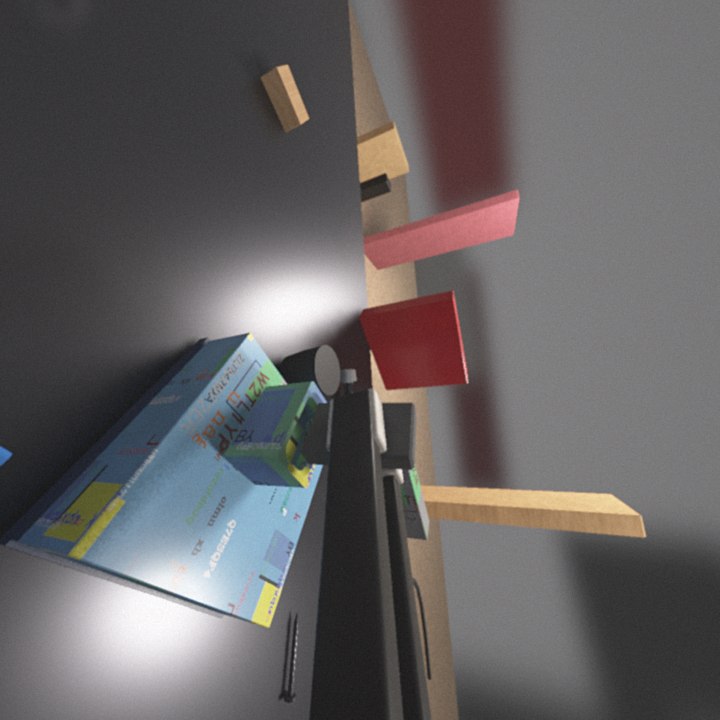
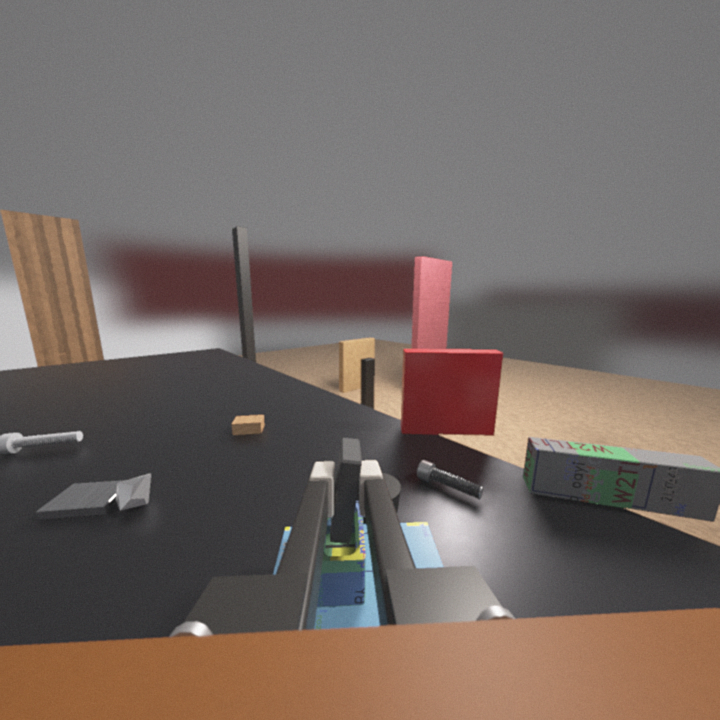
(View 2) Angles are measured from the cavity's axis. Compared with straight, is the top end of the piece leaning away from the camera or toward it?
Away

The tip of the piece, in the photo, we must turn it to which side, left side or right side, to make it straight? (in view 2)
right

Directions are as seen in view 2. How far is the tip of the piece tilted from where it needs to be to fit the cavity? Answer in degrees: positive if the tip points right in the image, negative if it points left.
-8°

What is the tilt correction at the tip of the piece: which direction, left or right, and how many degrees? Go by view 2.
Right, 8°
